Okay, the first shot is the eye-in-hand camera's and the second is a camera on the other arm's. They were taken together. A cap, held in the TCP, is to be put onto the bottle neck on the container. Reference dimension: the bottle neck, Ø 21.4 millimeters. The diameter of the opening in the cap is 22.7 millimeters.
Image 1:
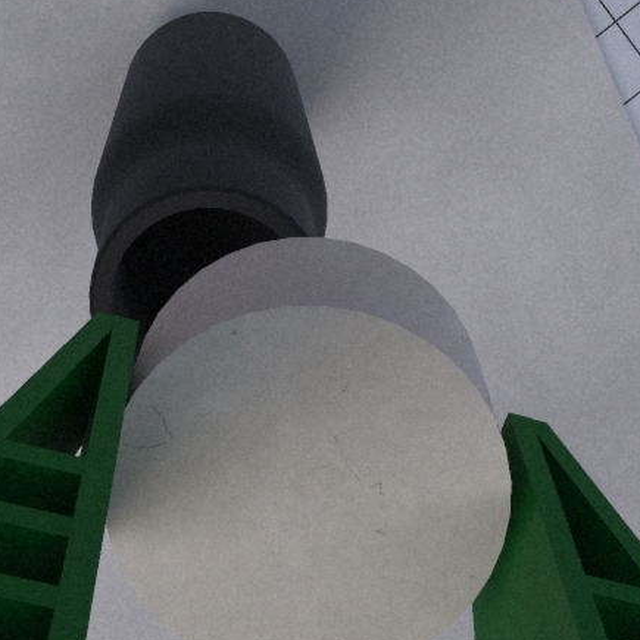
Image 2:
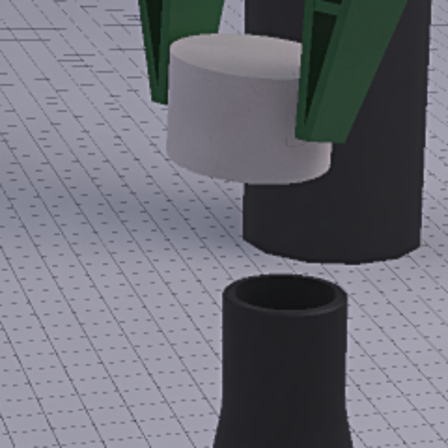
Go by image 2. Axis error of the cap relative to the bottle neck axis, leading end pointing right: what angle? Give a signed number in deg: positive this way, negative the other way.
-3
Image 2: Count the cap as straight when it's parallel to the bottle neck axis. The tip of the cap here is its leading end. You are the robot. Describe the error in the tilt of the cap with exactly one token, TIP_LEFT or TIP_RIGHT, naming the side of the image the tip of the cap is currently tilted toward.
TIP_LEFT
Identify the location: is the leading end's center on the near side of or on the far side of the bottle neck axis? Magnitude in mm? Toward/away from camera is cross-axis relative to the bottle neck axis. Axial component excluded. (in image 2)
Far side, 4 mm
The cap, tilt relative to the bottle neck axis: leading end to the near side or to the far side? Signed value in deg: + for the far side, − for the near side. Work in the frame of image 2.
+2
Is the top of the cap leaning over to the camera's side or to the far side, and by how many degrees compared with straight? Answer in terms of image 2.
To the camera's side, 2 degrees.
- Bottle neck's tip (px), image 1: (208, 302)
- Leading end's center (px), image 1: (307, 406)
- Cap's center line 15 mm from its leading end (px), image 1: (307, 482)
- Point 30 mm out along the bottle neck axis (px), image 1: (207, 426)
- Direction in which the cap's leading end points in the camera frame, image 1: [0.00, -0.33, 0.95]
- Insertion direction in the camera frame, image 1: [-0.05, -0.34, 0.94]
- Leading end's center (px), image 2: (249, 158)
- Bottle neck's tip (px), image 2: (285, 292)
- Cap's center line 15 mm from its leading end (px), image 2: (253, 73)
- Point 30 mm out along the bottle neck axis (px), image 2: (288, 124)
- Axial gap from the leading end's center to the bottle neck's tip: 23 mm
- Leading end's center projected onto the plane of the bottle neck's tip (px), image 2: (248, 283)
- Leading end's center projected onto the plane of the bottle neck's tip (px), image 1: (294, 316)
